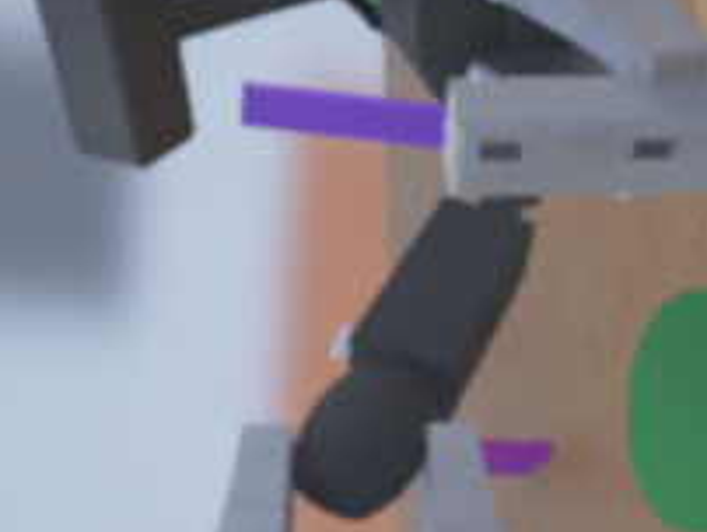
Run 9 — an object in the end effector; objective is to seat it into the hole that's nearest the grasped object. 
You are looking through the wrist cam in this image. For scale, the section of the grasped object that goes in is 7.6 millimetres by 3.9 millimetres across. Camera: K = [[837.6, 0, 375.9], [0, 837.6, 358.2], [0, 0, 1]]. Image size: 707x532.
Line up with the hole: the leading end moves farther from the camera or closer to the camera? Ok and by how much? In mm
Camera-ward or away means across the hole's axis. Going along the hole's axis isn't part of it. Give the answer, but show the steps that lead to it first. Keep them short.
Leading end at [501, 208], hole at [501, 151]
Gap along the axis ≈ 11.7 mm
Pushed straight in, it lands at [494, 169]
Its miss has a component of 16.4 px farther from the camera
Scale that way ≈ 4.28 px/mm
Offset = 16.4 / 4.28 = 3.8 mm
Answer: 3.8 mm closer
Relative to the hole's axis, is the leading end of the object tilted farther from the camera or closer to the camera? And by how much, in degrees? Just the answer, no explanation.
7° farther
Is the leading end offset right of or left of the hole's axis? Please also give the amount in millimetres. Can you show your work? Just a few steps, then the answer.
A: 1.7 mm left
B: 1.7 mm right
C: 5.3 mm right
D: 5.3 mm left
Leading end at [501, 208], hole at [501, 151]
Gap along the axis ≈ 11.7 mm
Pushed straight in, it lands at [494, 169]
Its miss has a component of 9.0 px left
Scale that way ≈ 5.32 px/mm
Offset = 9.0 / 5.32 = 1.7 mm
Answer: A
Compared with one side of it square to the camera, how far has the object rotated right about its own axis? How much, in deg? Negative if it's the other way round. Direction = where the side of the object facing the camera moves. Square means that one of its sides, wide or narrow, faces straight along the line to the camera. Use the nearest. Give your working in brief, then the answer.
Across its leading end, its midline runs from [481, 202] to [521, 214]
Square to the camera, that would run from [483, 198] to [519, 218]
So it's rolled about 17° left
Answer: -17
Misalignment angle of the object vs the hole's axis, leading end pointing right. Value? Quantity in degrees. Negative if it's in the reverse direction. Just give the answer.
+25
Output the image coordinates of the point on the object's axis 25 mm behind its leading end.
[450, 294]
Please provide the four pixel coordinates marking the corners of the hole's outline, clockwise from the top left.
[480, 142], [523, 141], [520, 161], [478, 161]
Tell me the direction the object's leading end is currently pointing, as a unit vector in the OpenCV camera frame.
[0.43, -0.68, 0.60]
